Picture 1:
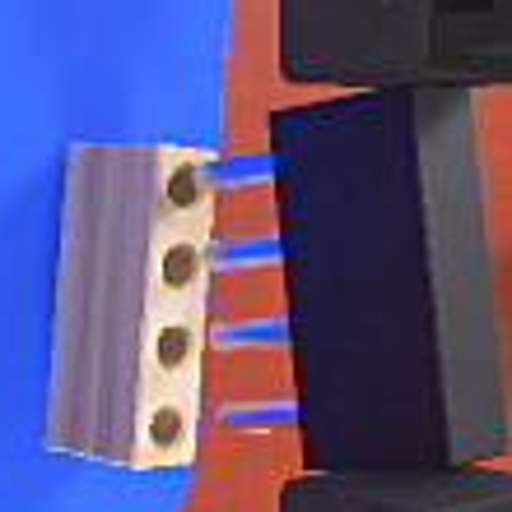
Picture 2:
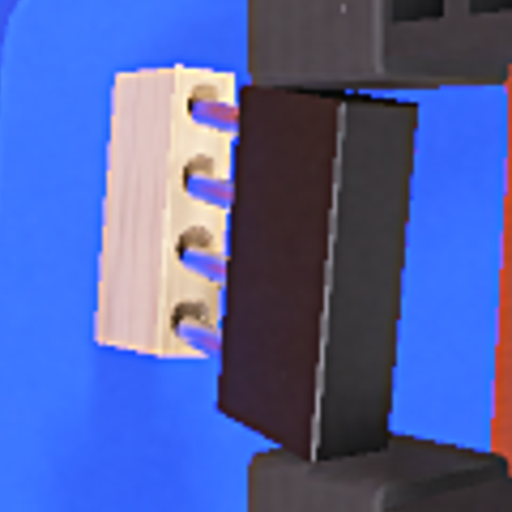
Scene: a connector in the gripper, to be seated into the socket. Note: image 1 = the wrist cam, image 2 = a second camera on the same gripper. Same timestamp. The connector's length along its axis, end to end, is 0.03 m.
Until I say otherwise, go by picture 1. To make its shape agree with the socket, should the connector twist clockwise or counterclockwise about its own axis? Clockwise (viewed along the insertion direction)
clockwise
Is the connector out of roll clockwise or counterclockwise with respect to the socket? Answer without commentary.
counterclockwise
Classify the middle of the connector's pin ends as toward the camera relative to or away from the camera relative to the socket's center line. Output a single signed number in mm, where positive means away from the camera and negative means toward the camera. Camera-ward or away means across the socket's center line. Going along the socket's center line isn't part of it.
2.0
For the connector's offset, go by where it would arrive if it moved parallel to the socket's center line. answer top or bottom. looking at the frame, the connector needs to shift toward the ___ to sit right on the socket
bottom
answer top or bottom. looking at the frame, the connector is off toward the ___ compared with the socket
top
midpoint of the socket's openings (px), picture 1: (177, 306)
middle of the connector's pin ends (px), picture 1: (216, 296)
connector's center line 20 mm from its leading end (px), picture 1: (369, 280)
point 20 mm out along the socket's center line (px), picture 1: (325, 322)
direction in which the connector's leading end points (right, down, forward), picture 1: [-0.77, 0.14, 0.63]
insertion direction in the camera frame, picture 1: [-0.76, -0.01, 0.65]
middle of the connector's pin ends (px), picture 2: (197, 222)
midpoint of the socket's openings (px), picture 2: (198, 212)
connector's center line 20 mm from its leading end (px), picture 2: (301, 259)
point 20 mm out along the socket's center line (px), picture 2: (304, 217)
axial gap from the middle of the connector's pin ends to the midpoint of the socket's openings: 3.2 mm
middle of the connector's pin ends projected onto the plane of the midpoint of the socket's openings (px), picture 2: (181, 221)
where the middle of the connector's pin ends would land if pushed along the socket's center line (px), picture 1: (194, 294)
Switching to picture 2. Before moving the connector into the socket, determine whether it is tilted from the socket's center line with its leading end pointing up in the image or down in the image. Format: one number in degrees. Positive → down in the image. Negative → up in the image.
-8
